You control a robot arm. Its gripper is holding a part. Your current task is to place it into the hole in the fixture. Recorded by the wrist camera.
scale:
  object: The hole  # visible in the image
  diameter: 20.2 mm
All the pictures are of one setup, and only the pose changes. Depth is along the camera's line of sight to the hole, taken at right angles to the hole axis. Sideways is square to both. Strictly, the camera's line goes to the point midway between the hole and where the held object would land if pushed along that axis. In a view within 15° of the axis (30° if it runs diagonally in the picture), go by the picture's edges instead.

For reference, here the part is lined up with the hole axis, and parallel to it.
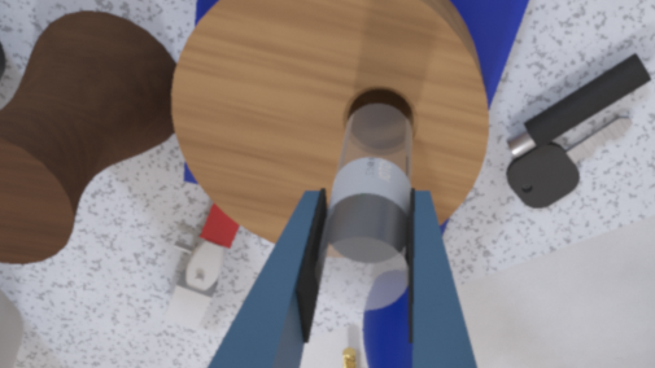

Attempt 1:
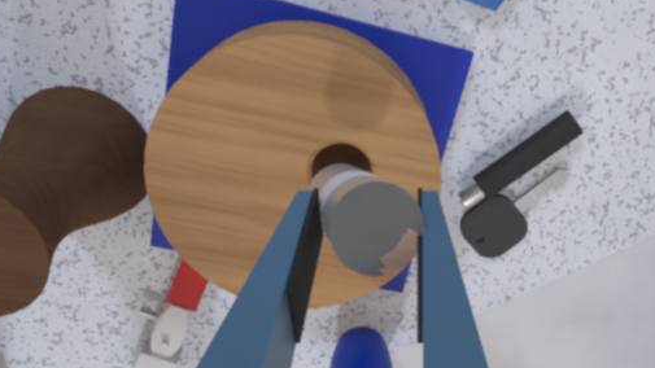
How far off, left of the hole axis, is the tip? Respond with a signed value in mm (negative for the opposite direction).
-0.2

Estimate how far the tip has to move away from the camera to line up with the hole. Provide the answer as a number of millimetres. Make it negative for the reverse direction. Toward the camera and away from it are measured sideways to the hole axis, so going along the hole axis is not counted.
+0.1

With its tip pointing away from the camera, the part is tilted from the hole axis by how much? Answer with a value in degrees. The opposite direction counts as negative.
+18
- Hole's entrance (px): [341, 173]

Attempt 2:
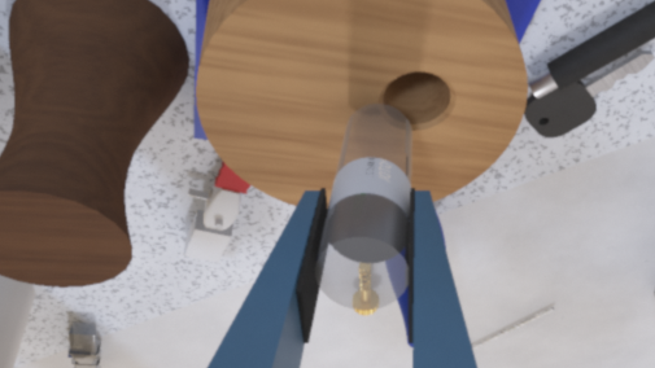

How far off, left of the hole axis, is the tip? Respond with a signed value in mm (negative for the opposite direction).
+12.2

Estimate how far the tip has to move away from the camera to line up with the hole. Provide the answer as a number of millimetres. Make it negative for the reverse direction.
-4.4

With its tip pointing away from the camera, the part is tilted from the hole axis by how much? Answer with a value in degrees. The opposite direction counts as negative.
+19
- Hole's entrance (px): [417, 102]

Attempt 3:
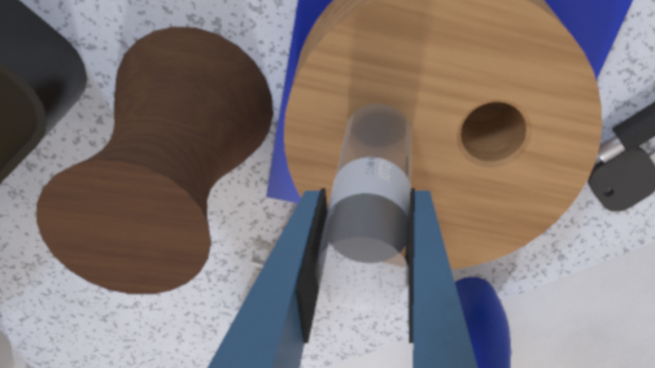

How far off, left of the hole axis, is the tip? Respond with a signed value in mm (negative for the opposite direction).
+33.6

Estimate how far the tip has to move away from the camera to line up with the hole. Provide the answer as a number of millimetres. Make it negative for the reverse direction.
+9.1

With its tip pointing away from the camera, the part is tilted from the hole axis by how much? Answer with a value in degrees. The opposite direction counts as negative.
+1
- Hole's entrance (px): [494, 134]

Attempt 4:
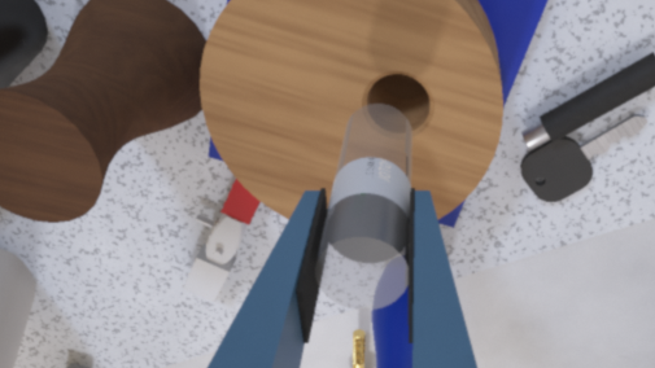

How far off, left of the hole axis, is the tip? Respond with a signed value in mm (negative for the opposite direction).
+3.6

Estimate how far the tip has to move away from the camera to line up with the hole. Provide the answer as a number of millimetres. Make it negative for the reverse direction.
-2.1
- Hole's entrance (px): [398, 106]

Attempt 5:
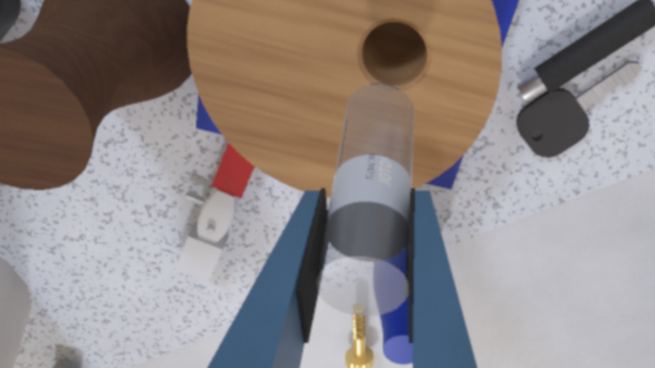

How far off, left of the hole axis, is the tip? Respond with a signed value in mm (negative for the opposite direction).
+2.3

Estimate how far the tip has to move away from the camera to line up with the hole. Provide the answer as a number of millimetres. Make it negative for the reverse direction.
-8.9

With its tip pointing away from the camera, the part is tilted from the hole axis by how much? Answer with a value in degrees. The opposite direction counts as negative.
-10
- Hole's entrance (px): [394, 56]

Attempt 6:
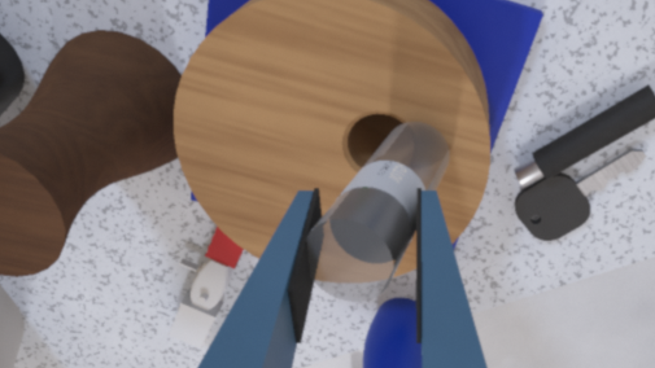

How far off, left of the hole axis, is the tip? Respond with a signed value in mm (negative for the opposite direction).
-11.3

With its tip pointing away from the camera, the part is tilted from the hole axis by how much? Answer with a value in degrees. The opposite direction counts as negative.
+3
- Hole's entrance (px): [379, 147]

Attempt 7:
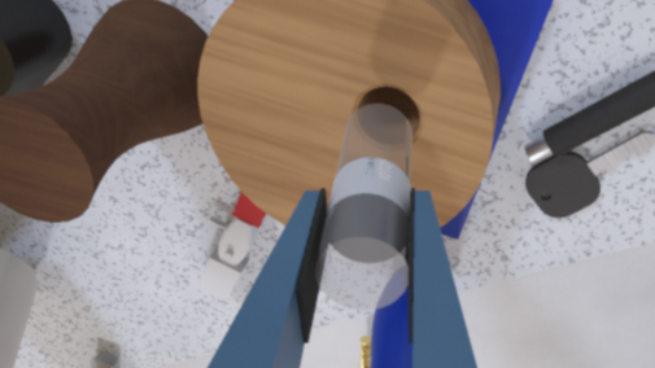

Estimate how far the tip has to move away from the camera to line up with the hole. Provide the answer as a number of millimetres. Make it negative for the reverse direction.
+1.8

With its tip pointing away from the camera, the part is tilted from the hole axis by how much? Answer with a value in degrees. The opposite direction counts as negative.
+4
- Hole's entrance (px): [387, 118]
